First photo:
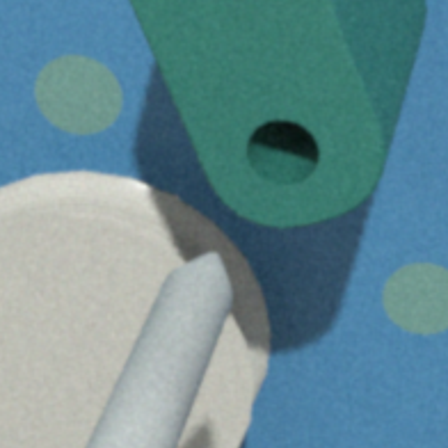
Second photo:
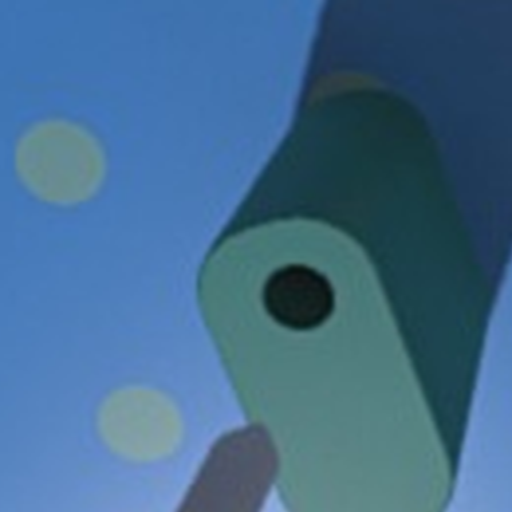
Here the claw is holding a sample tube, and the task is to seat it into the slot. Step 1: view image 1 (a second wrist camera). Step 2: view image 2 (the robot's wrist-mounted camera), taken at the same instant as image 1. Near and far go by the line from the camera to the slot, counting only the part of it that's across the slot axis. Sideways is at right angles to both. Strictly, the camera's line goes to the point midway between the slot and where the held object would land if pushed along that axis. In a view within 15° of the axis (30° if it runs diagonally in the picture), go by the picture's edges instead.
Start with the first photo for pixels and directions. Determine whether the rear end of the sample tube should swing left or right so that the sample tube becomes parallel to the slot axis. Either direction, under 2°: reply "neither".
neither
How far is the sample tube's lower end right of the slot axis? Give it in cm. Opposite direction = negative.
-0.30
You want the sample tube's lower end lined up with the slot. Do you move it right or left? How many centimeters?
Right, 0.30 cm
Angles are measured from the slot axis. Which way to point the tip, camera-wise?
Away from the camera.
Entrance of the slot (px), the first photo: [283, 152]
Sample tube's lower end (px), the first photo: [212, 259]
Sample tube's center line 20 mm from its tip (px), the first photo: [173, 349]
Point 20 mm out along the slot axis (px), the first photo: [256, 215]
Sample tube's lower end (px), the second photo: [259, 430]
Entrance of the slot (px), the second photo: [298, 297]
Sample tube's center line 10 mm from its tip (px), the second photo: [240, 468]
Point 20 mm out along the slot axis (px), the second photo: [268, 359]
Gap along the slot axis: 3.59 cm
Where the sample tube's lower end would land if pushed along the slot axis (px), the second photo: [314, 310]
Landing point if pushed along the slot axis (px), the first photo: [267, 140]
